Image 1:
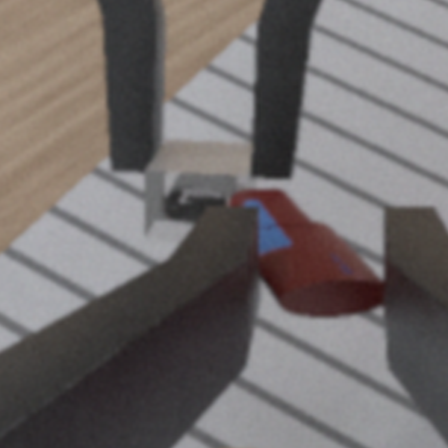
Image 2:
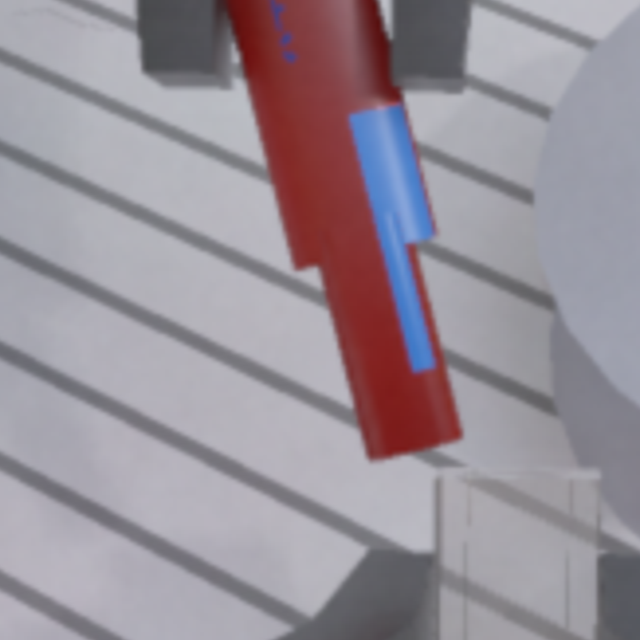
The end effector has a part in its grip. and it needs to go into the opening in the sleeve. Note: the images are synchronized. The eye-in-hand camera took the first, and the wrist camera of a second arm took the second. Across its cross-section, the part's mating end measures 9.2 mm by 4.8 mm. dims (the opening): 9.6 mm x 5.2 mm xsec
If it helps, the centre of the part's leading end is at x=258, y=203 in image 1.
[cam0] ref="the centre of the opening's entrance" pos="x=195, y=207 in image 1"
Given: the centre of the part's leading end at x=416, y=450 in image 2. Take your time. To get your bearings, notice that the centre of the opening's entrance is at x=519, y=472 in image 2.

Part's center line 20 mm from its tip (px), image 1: x=287, y=239
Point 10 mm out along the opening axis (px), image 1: x=187, y=224
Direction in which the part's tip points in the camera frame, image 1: [-0.25, -0.20, 0.95]
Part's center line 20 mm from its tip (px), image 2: x=362, y=237
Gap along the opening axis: 2.0 mm
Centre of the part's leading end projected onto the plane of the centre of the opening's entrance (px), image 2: x=416, y=472
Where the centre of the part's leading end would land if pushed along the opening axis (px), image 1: x=259, y=200
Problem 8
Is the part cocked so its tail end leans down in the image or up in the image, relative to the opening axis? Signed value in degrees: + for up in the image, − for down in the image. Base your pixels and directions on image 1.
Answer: 0
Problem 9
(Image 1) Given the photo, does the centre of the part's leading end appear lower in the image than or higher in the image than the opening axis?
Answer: Higher
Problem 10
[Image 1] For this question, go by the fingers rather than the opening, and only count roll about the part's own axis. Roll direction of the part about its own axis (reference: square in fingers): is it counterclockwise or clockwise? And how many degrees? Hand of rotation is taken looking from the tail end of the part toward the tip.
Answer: 0 degrees
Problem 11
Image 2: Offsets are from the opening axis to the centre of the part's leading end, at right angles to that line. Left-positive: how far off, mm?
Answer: 9.5 mm
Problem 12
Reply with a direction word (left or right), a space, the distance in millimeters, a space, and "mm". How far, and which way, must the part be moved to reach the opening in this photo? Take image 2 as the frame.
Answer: right 9.5 mm
